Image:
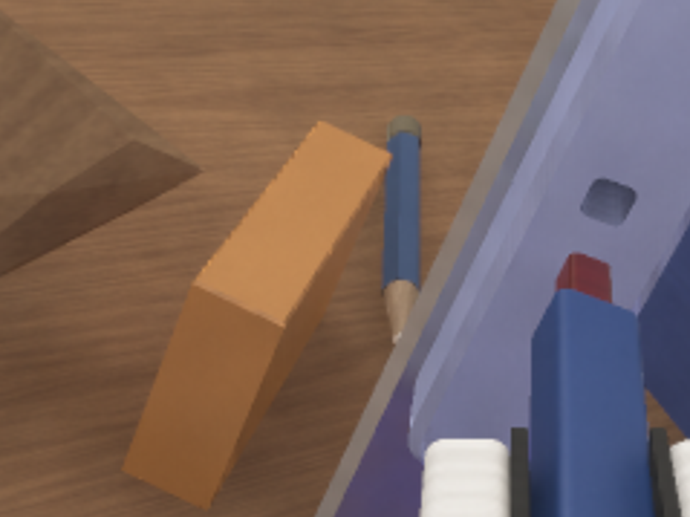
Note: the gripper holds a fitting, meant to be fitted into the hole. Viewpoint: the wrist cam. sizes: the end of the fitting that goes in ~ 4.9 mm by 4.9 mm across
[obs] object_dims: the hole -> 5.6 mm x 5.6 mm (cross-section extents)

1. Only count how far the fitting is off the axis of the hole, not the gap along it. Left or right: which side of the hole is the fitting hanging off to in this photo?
left
